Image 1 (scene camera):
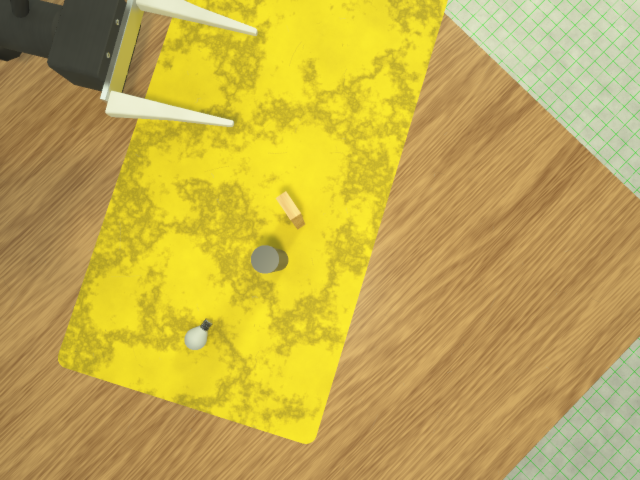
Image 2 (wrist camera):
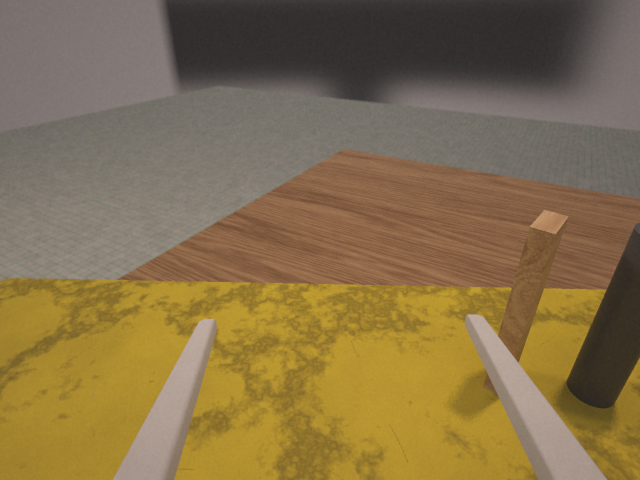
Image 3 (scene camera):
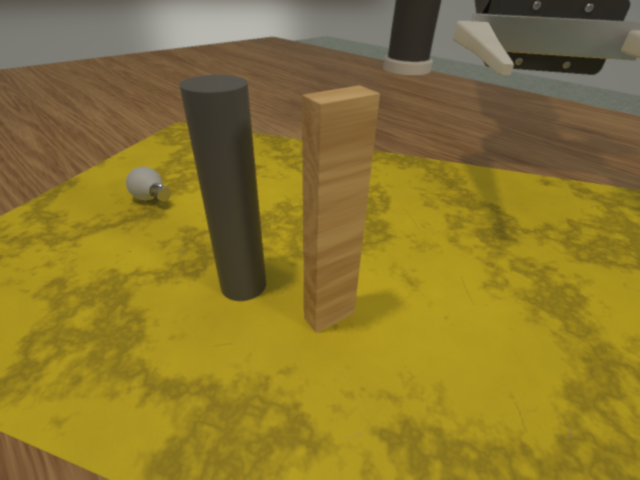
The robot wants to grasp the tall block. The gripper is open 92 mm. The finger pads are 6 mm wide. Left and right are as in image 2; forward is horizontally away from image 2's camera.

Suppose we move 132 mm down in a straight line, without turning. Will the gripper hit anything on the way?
Yes
